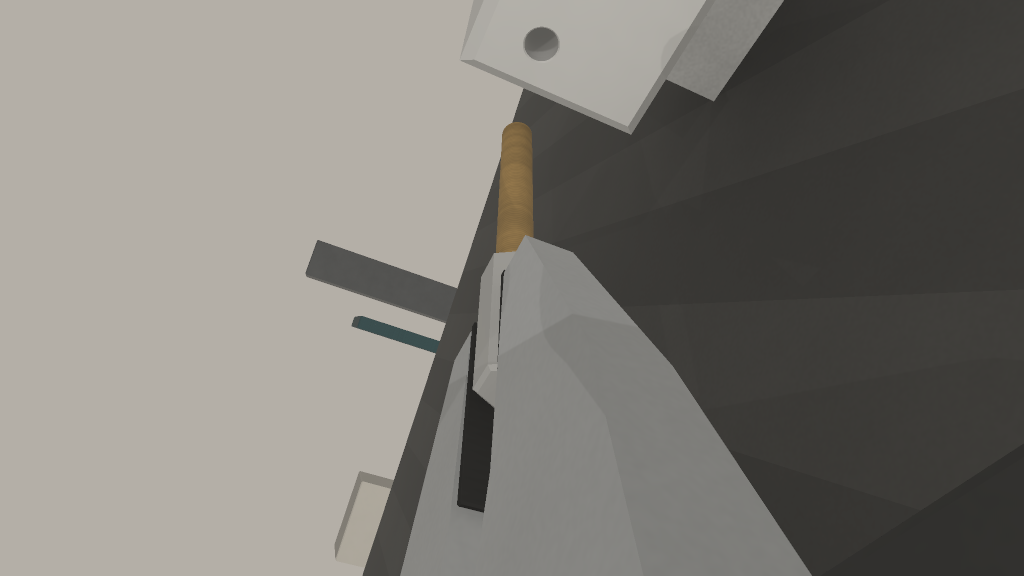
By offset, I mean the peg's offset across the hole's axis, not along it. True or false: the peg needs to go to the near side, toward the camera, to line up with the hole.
True

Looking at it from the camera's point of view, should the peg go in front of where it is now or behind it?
front

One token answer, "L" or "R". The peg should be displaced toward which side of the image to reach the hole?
R

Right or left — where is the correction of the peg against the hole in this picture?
Right
